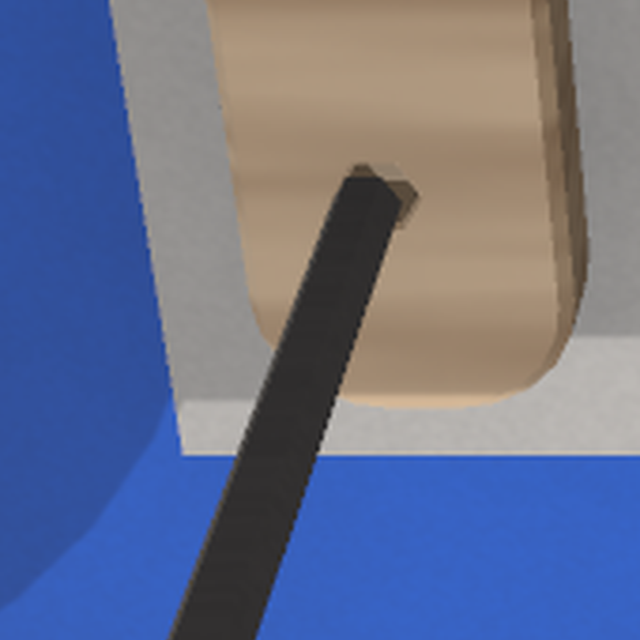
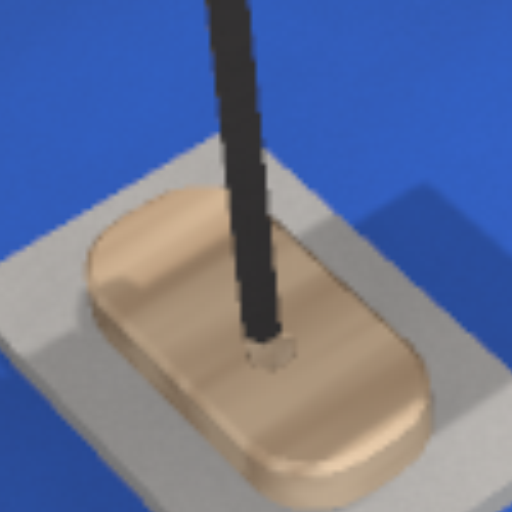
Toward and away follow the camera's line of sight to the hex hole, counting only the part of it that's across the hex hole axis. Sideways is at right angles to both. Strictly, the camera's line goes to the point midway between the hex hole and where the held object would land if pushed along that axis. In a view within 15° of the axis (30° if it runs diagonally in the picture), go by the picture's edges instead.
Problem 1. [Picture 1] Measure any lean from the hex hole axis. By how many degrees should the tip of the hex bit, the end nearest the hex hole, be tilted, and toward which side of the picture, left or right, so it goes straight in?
2.1° to the right
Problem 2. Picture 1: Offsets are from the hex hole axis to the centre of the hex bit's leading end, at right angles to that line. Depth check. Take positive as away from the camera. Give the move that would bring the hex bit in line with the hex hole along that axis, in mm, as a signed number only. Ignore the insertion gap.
+0.8
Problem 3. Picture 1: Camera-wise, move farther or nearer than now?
Farther
